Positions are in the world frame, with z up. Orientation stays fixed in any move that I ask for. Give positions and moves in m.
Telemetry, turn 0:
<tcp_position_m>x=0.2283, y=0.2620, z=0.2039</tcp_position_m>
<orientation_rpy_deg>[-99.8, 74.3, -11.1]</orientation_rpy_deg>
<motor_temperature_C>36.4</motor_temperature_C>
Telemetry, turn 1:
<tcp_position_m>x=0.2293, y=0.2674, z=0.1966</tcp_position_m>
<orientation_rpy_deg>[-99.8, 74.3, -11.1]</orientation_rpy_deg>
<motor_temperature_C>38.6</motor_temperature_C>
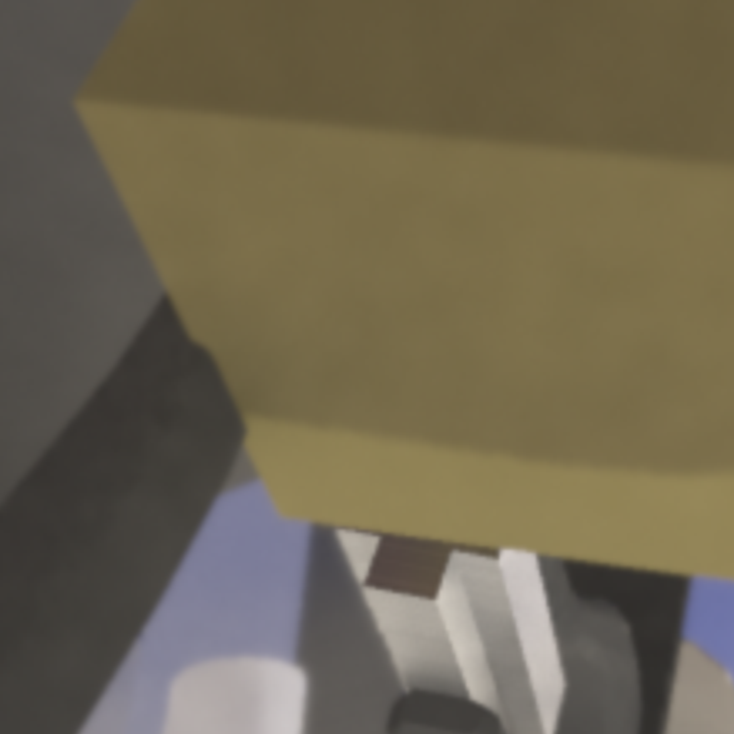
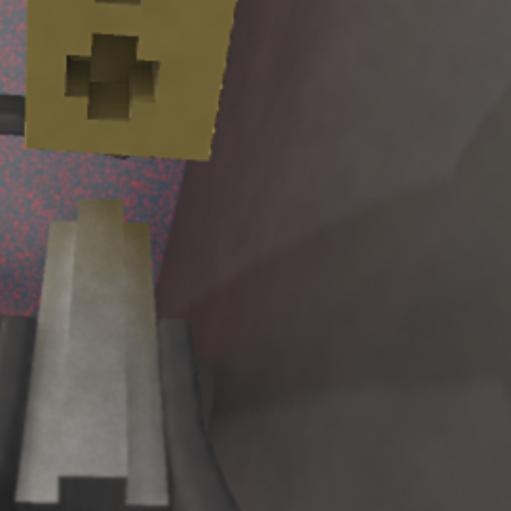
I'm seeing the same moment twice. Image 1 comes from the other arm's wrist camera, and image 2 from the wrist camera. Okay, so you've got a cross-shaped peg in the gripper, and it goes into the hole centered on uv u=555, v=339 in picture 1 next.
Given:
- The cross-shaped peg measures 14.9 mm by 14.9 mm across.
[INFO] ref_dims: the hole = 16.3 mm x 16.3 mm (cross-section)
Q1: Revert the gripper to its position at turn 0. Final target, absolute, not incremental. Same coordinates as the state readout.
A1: x=0.2283, y=0.2620, z=0.2039
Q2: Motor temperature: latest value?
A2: 38.6 C
